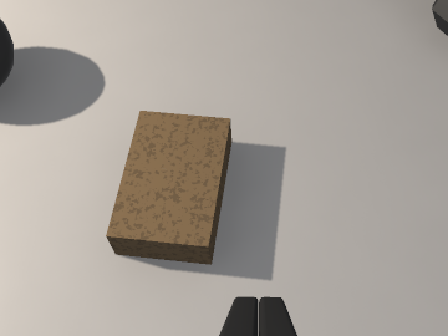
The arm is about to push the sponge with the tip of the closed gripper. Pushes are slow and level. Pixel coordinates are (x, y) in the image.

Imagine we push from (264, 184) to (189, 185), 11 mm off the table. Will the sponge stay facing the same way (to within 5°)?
Yes.

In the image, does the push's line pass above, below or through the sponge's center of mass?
Through it

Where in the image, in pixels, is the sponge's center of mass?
(174, 184)
